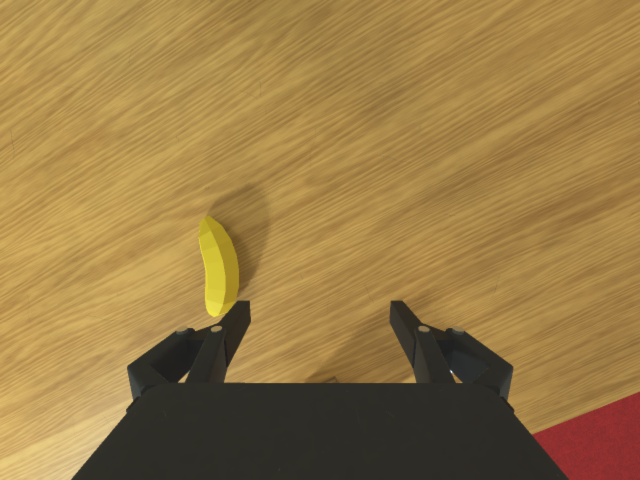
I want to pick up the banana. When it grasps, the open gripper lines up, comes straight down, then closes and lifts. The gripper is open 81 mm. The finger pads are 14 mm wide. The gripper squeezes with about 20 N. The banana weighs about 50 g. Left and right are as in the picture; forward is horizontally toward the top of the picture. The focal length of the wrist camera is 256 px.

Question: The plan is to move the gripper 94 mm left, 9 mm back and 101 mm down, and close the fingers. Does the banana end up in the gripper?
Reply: Yes
